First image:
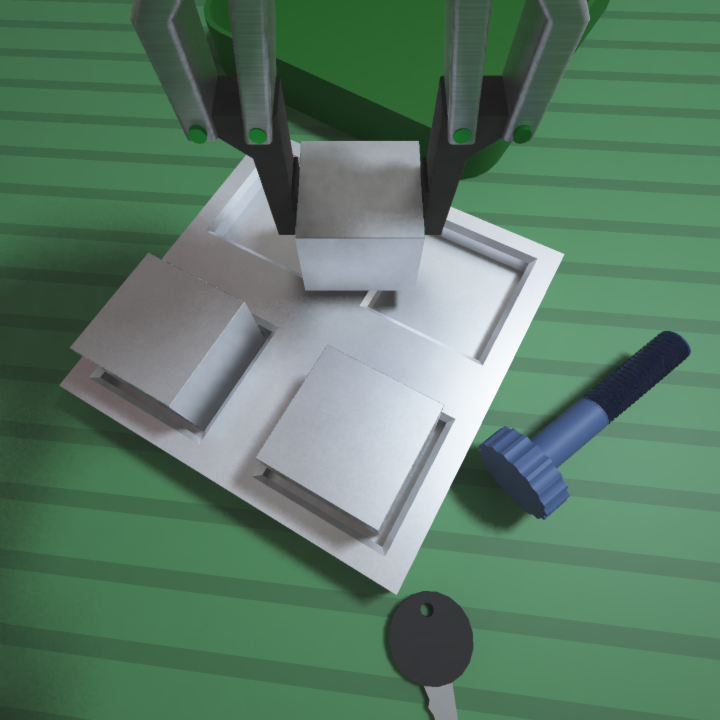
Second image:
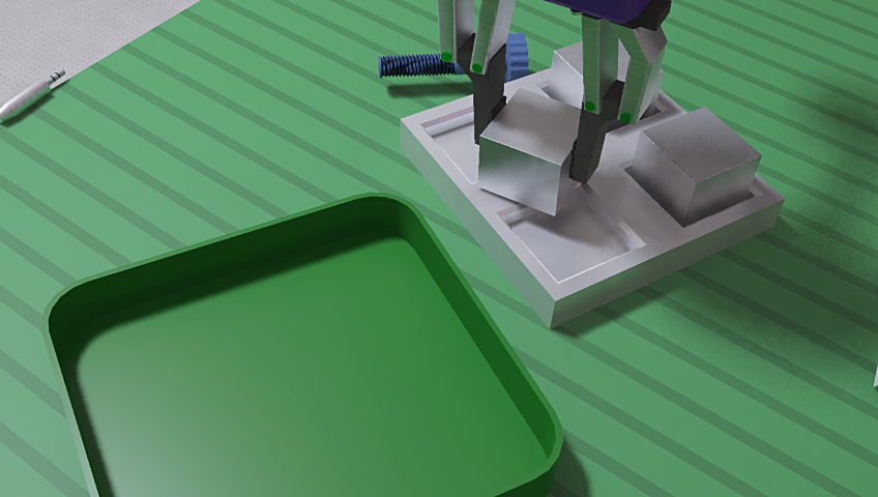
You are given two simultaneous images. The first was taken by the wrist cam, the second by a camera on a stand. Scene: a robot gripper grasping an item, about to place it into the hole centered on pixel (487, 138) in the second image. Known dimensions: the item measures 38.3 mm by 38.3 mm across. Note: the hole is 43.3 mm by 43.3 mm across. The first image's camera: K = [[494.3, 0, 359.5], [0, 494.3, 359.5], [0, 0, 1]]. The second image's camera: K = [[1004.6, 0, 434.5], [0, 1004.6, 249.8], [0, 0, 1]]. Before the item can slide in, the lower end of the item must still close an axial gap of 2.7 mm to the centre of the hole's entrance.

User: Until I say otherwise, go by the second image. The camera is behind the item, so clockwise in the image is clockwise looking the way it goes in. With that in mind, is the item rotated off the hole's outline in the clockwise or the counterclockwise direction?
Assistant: It's rotated off in the counterclockwise direction.

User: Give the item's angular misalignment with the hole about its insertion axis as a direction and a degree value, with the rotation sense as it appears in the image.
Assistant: anticlockwise 30 deg

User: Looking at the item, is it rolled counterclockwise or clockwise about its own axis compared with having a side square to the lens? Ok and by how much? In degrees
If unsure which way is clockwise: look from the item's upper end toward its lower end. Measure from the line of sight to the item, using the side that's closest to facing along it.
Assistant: clockwise, 22 degrees

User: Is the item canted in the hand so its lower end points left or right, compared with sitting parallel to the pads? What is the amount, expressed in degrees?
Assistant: 0 degrees

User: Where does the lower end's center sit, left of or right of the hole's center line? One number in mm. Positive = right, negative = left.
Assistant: 24

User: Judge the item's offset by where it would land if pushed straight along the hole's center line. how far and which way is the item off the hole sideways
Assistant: 24 mm right

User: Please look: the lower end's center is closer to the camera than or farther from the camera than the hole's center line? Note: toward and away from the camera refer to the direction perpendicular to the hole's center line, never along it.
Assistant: closer

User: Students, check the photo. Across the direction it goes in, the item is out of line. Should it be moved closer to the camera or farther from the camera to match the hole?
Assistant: Farther

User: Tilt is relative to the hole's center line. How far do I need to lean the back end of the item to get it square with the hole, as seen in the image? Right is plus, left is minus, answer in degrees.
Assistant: 3°
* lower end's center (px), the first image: (360, 245)
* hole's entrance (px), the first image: (449, 281)
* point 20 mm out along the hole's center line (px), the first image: (457, 249)
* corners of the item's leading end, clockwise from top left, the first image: (309, 203), (410, 203), (414, 290), (305, 290)
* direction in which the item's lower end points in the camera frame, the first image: [0.00, 0.38, 0.92]
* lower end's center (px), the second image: (534, 176)
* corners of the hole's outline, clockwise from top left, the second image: (424, 125), (500, 99), (550, 150), (472, 180)
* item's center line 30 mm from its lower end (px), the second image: (539, 125)
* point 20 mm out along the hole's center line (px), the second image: (490, 104)
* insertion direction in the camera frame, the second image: [-0.05, 0.68, 0.73]
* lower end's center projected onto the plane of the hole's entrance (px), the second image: (533, 180)
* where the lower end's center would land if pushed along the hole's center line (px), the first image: (360, 249)
